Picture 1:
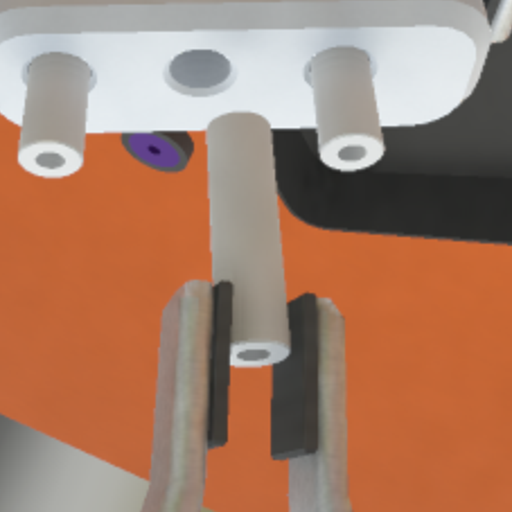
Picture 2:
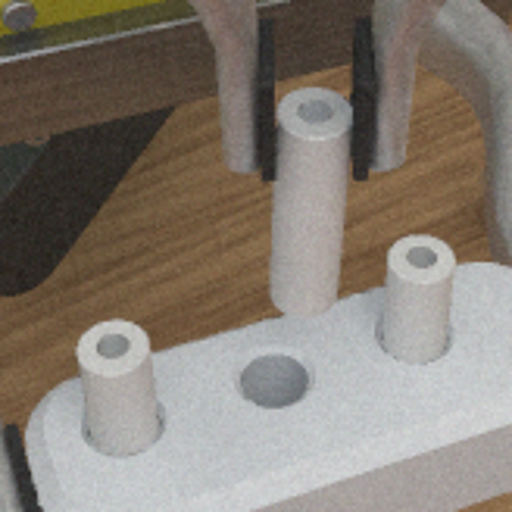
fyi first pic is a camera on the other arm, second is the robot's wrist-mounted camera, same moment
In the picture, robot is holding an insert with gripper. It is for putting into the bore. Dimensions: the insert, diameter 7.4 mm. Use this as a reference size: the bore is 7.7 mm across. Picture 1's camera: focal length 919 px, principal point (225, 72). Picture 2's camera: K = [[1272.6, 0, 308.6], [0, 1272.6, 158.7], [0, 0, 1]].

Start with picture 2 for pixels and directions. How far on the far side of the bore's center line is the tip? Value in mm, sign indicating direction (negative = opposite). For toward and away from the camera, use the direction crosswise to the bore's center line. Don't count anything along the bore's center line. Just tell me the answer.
+3.4
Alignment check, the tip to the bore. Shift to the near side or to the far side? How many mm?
Near side, 3.4 mm
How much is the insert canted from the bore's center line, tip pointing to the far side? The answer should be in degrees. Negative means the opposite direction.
+3
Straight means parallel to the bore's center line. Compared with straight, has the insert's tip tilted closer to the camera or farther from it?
Farther from the camera.
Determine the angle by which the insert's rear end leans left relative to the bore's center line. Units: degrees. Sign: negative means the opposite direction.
-2
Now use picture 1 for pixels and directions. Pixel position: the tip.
(238, 129)
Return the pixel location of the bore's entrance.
(200, 73)
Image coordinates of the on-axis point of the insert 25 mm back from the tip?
(252, 341)
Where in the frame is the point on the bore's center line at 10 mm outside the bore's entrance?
(201, 139)
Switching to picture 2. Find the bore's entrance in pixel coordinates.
(274, 375)
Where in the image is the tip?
(303, 291)
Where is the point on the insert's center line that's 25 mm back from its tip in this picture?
(314, 121)
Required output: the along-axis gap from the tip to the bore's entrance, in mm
10.1 mm
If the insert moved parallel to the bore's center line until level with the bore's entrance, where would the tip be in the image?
(303, 352)
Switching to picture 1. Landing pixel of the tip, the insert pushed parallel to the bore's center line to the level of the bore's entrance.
(235, 62)
